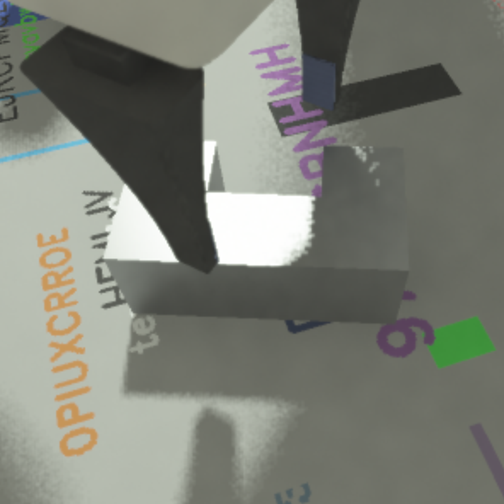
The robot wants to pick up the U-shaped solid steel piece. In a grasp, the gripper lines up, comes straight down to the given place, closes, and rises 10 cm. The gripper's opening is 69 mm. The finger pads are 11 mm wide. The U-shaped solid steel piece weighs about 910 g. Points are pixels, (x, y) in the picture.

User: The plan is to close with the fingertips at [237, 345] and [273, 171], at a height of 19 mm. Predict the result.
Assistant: It's held firmly, and lifts cleanly.
